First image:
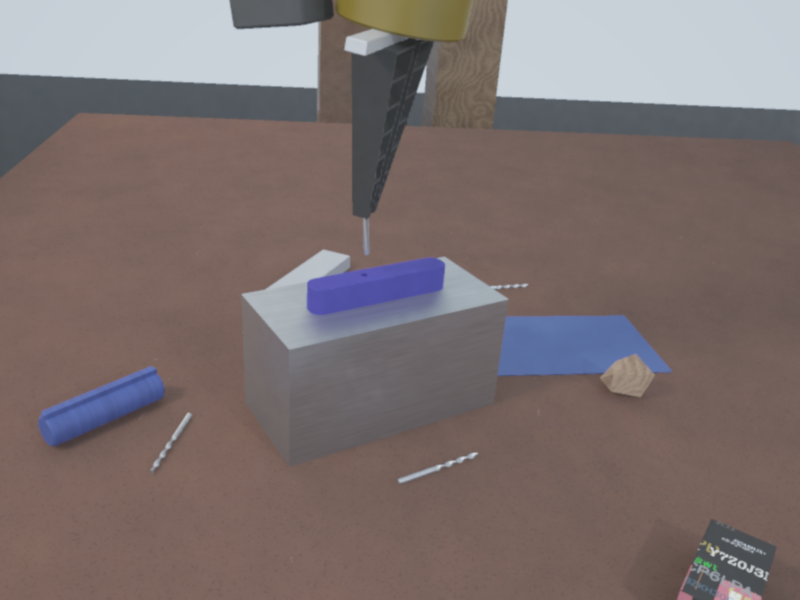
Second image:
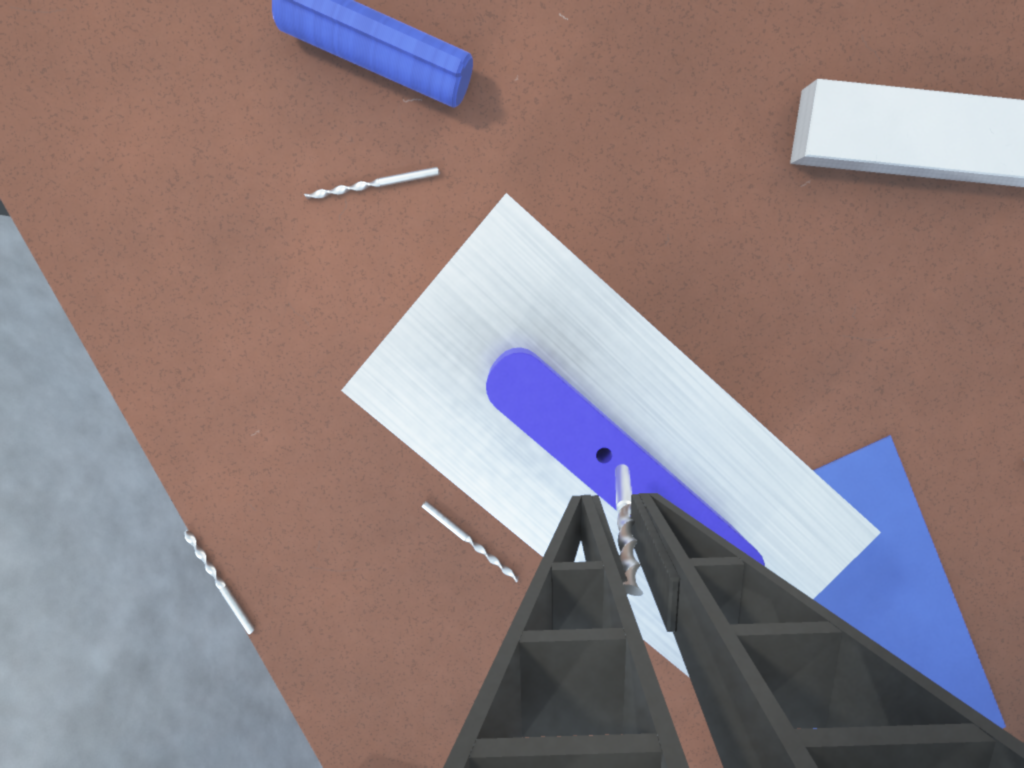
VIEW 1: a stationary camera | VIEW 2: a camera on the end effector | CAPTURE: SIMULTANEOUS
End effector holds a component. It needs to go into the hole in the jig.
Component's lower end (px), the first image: [366, 253]
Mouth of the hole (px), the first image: [364, 274]
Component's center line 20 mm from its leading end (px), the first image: [366, 224]
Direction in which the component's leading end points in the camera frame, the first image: [-0.01, 0.80, 0.59]
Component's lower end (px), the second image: [622, 470]
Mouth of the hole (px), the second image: [604, 455]
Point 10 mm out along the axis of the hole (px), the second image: [611, 467]
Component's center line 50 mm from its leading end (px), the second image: [630, 574]
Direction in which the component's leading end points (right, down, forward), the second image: [0.17, -0.15, 0.97]
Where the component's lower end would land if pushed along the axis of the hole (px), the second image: [611, 455]
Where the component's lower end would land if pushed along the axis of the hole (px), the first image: [365, 273]

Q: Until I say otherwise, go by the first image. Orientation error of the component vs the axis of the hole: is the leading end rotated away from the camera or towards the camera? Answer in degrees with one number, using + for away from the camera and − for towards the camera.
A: 10

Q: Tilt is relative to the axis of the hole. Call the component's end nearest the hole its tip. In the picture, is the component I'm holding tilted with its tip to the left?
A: No

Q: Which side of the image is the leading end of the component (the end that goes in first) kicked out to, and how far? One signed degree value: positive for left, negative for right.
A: -3°

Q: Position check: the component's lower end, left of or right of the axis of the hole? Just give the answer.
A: Right

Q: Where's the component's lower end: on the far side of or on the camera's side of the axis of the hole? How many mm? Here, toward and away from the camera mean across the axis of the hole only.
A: Far side, 1.9 mm

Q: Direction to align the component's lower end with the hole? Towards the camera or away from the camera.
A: Towards
